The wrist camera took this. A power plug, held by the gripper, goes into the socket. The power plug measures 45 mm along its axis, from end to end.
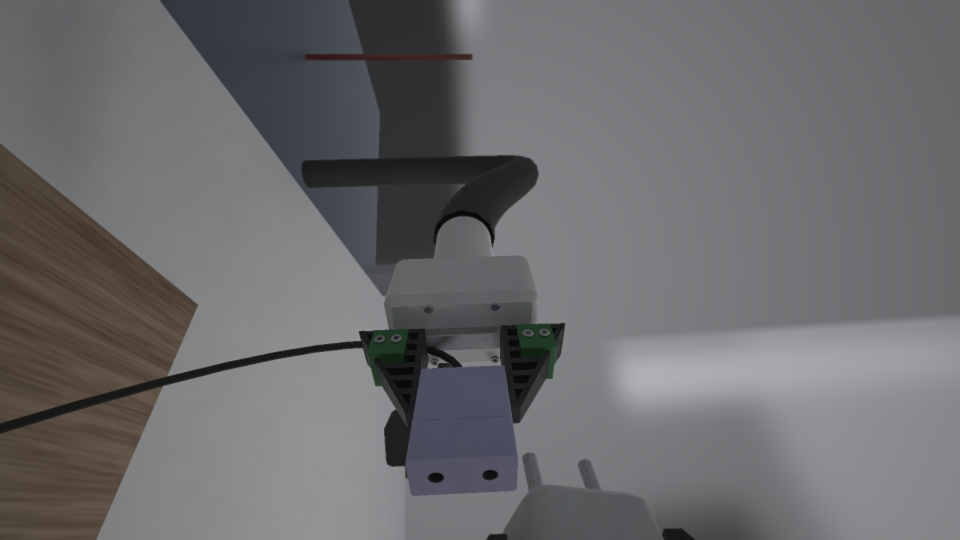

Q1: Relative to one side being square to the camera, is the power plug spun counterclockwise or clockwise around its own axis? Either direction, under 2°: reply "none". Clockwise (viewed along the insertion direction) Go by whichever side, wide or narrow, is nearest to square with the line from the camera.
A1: clockwise
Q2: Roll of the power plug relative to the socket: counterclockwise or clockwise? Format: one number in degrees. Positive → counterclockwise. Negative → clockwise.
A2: -18
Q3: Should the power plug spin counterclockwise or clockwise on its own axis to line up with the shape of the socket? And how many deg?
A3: counterclockwise, 18°
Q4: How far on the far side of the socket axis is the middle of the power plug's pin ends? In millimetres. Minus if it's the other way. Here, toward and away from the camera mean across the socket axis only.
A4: -14
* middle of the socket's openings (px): (463, 476)
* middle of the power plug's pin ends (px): (556, 459)
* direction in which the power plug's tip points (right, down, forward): [-0.08, -0.47, 0.88]
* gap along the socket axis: 7 mm
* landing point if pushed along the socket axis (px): (551, 439)
